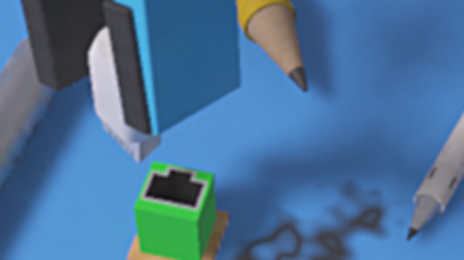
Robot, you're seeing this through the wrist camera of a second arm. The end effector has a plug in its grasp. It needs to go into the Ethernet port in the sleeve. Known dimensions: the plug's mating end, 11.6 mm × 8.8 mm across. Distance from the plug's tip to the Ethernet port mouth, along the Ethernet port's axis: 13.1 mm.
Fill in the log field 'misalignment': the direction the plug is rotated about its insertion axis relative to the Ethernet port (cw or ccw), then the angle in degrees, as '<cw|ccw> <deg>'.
cw 29
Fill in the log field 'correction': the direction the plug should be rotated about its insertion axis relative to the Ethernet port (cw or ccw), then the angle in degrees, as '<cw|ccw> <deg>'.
ccw 29
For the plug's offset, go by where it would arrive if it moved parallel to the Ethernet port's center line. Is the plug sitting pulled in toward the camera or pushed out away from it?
Pushed out away from the camera, 6.1 mm.
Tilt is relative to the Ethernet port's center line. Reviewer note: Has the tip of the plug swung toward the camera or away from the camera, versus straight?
The tip has swung 21° away from the camera.
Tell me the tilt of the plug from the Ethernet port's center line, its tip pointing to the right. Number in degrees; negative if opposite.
-3
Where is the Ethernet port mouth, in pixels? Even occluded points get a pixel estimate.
(174, 190)
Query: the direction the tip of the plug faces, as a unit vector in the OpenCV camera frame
[-0.06, 0.33, 0.94]
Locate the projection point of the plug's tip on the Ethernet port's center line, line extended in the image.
(170, 152)
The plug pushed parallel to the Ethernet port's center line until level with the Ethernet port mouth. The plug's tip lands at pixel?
(137, 173)
